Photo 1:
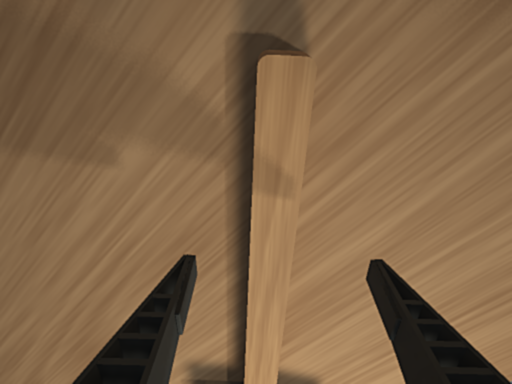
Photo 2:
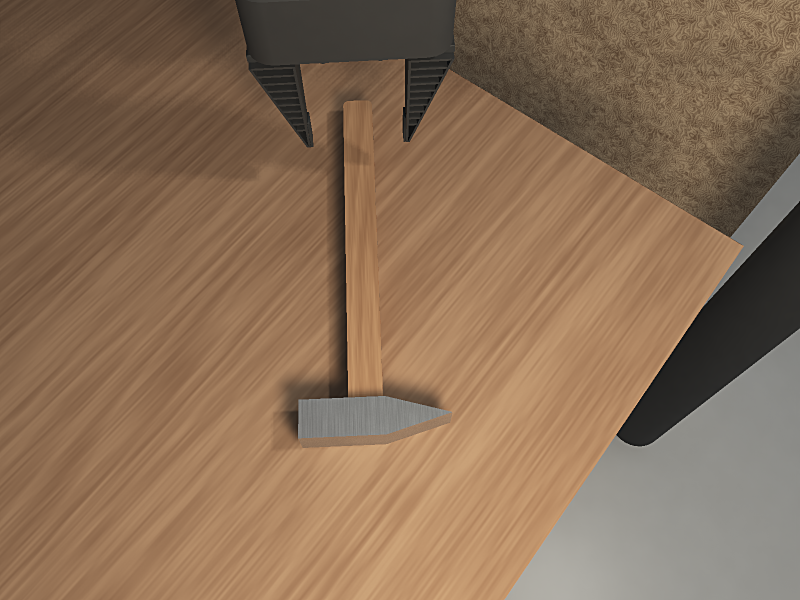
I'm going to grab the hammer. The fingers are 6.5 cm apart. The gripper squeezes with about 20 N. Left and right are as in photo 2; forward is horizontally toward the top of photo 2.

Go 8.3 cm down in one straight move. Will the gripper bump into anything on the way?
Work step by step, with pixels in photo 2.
Path of the gripper's tip: (358, 139) to (363, 201)
Height above the table: 6.0 cm to -2.3 cm
After 6.1 cm, a finger hits the table at (402, 179).
Answer: Yes
